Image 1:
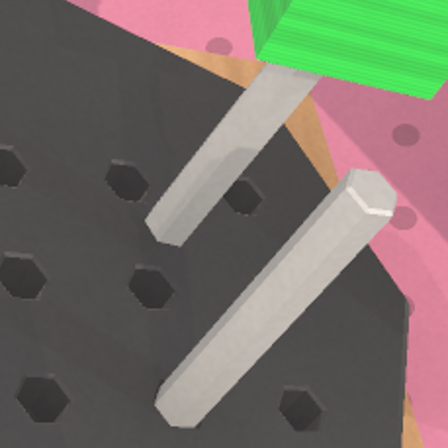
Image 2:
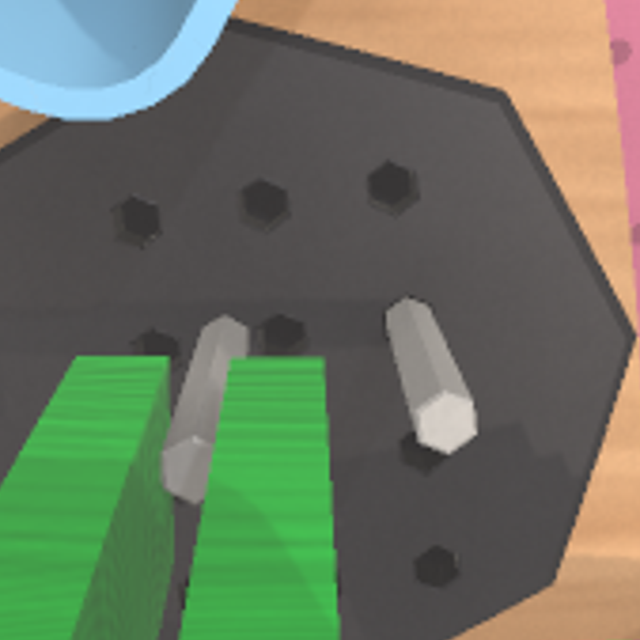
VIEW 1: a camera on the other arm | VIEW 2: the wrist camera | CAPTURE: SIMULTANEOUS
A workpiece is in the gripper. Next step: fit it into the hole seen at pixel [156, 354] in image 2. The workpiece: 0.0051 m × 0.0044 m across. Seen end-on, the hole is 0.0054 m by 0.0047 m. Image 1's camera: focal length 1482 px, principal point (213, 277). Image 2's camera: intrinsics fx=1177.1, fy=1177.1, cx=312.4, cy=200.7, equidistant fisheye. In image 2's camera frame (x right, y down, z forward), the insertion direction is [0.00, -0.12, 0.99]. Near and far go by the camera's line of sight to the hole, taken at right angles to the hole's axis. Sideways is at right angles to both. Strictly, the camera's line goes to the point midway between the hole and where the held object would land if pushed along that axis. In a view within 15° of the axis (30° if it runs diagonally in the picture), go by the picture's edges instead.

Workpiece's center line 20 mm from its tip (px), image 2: (213, 391)
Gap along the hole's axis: 3 mm
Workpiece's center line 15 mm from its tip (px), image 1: (237, 139)
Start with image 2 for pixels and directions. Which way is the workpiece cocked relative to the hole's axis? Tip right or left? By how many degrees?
Left, 1.2 deg
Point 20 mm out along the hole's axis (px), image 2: (127, 409)
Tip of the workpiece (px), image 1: (166, 227)
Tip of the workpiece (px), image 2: (225, 339)
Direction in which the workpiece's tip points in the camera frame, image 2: [-0.02, -0.11, 0.99]
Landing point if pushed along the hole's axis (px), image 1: (154, 242)
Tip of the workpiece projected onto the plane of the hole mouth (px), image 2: (227, 333)
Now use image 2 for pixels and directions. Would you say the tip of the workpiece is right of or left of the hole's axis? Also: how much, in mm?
Right, 7 mm
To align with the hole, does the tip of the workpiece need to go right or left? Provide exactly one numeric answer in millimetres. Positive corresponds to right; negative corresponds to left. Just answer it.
-7
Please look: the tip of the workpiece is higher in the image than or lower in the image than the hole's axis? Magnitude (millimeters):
Higher, 2 mm
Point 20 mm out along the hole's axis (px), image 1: (215, 56)
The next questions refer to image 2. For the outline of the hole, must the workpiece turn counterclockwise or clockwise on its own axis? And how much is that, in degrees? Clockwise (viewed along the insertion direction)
Counterclockwise, 7.9 deg
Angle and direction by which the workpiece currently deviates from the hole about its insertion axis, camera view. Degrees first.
7.9° clockwise
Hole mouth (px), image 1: (128, 180)
